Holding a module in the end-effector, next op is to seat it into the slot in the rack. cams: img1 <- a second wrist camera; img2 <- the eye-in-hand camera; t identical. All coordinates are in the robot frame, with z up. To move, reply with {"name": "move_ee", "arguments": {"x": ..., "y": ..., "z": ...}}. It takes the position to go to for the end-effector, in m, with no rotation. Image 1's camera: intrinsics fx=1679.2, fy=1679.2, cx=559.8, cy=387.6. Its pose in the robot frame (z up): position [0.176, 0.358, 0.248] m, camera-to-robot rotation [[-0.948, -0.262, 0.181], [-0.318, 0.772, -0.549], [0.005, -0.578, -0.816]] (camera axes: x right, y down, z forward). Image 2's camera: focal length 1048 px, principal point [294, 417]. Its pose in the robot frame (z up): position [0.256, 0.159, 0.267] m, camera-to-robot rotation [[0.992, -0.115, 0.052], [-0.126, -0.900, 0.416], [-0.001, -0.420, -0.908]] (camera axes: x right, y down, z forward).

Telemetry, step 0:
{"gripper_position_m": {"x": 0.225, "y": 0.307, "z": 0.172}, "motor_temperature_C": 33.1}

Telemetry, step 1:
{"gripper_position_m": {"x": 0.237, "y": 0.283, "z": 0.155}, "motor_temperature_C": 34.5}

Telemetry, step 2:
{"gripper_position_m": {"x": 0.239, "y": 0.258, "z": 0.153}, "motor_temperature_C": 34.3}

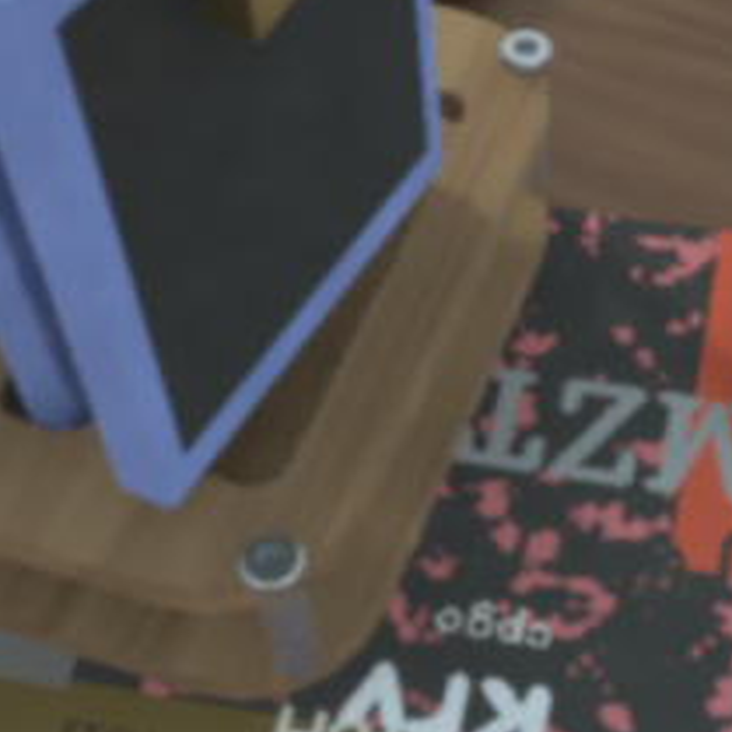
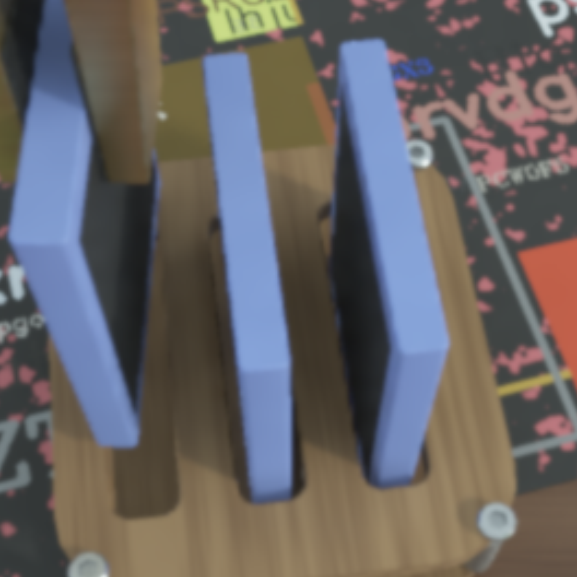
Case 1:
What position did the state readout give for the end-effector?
{"x": 0.239, "y": 0.258, "z": 0.153}
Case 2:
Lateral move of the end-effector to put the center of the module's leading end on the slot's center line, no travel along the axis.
{"name": "move_ee", "arguments": {"x": 0.239, "y": 0.248, "z": 0.153}}
